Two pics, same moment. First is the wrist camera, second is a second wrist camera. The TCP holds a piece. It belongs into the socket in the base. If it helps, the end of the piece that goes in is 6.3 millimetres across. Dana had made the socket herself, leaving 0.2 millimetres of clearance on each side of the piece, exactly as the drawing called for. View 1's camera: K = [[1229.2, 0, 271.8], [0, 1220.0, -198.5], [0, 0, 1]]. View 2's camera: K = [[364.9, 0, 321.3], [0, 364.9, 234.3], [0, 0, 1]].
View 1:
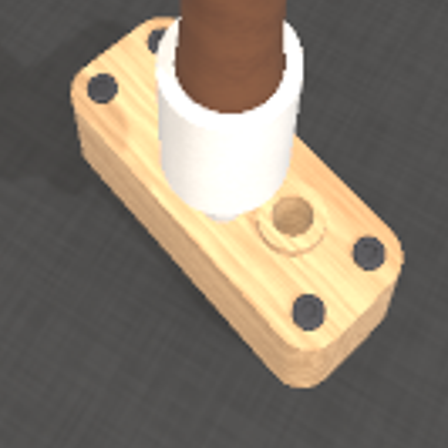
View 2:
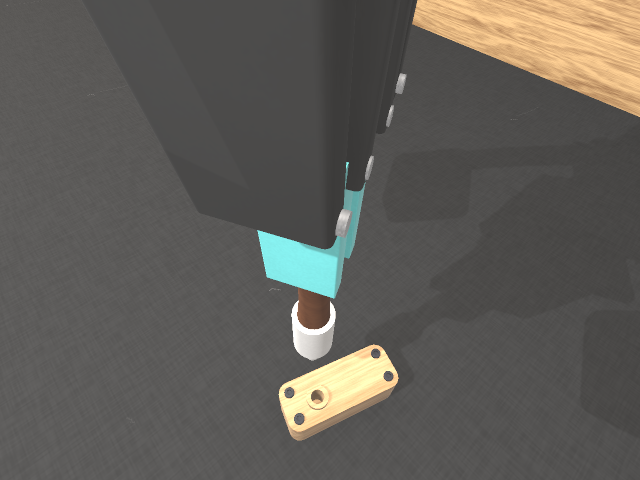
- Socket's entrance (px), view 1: (292, 215)
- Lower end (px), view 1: (222, 201)
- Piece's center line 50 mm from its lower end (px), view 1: (231, 26)
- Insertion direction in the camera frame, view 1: [-0.03, 0.64, 0.77]
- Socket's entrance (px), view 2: (317, 396)
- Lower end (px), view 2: (312, 354)
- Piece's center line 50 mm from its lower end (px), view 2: (313, 303)
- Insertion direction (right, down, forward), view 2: [-0.04, 0.64, 0.77]
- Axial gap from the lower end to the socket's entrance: 23 mm
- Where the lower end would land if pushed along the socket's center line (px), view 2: (311, 371)
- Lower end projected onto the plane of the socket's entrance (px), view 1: (222, 258)
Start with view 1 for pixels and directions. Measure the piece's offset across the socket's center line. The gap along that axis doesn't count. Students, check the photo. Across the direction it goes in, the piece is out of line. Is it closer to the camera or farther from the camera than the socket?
Closer
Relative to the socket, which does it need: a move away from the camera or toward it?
away
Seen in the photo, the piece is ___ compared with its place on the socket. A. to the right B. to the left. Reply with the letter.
B
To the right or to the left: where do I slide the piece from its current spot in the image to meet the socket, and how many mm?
To the right, 11 mm
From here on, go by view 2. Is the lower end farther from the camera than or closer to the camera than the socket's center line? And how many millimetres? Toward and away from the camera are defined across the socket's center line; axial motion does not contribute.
Farther, 13 mm
